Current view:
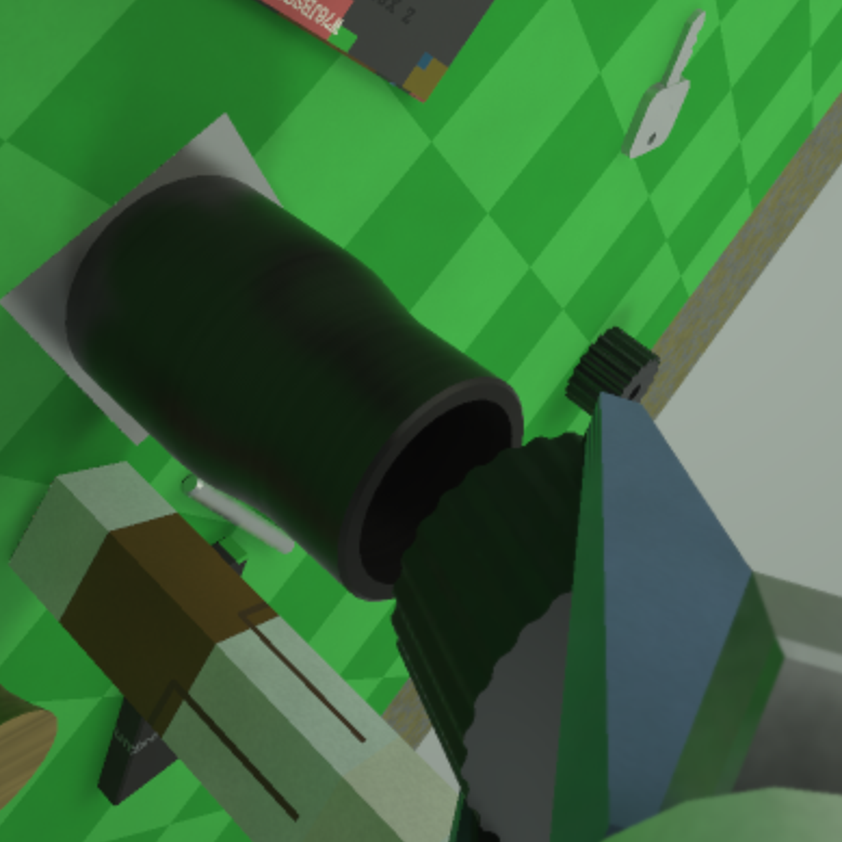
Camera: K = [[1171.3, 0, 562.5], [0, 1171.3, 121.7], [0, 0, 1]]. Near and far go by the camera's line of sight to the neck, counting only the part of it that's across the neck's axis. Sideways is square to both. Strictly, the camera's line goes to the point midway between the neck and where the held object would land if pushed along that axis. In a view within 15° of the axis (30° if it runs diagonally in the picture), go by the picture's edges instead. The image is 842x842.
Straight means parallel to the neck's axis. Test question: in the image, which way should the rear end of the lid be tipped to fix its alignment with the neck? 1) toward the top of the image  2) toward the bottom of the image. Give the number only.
1
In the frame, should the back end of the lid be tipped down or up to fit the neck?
up
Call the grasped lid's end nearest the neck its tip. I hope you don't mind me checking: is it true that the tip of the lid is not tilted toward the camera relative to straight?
Yes
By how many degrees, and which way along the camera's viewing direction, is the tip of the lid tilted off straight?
22° away from the camera
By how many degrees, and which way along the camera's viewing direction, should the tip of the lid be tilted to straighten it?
22° toward the camera
